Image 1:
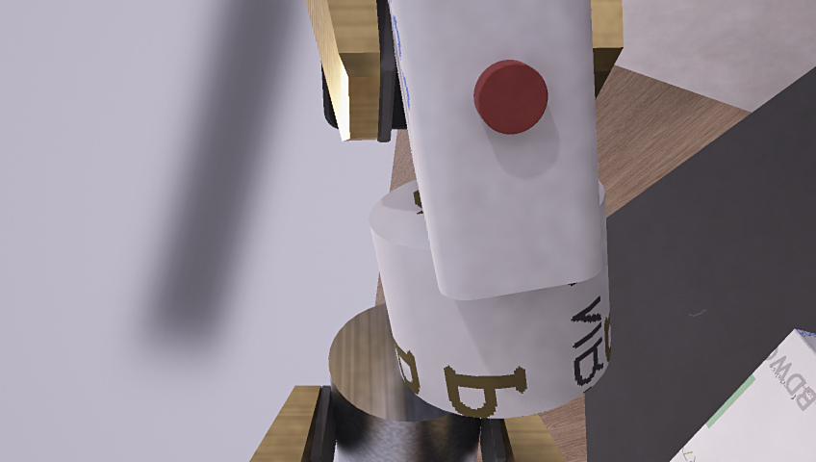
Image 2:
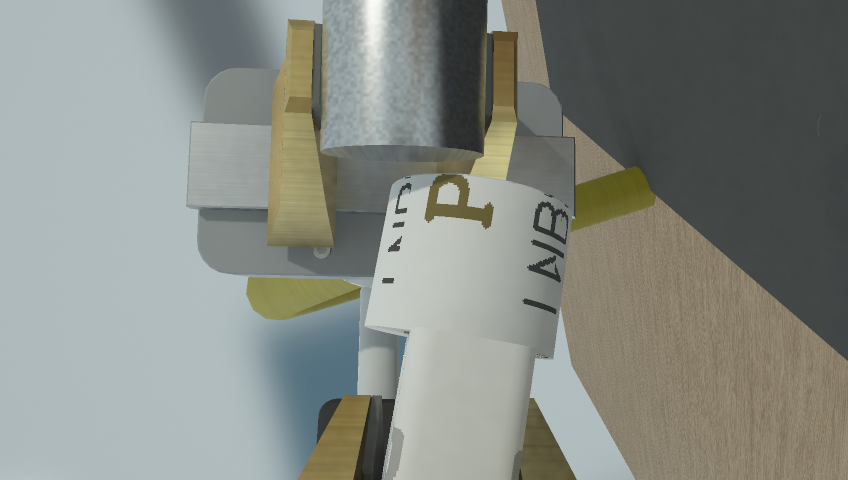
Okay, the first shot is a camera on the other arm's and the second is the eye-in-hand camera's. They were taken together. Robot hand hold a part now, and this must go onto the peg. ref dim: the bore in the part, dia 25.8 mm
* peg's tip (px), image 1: [408, 354]
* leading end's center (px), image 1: [501, 348]
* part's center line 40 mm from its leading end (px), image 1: [464, 48]
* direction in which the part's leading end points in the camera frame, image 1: [0.16, 0.91, 0.39]
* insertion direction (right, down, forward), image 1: [-0.01, 0.81, 0.58]
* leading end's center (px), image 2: [480, 203]
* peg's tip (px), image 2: [402, 154]
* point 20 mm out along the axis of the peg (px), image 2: [399, 290]
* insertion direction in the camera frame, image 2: [0.02, -1.00, -0.03]
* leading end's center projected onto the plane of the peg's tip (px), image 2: [481, 160]
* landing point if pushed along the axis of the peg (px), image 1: [496, 381]
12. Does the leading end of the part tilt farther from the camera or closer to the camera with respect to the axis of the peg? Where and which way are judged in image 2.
farther
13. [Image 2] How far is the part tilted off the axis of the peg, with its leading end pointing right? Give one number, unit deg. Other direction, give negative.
8
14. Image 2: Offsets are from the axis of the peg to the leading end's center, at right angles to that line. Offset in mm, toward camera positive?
-6.3 mm
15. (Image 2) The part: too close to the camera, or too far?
Too far
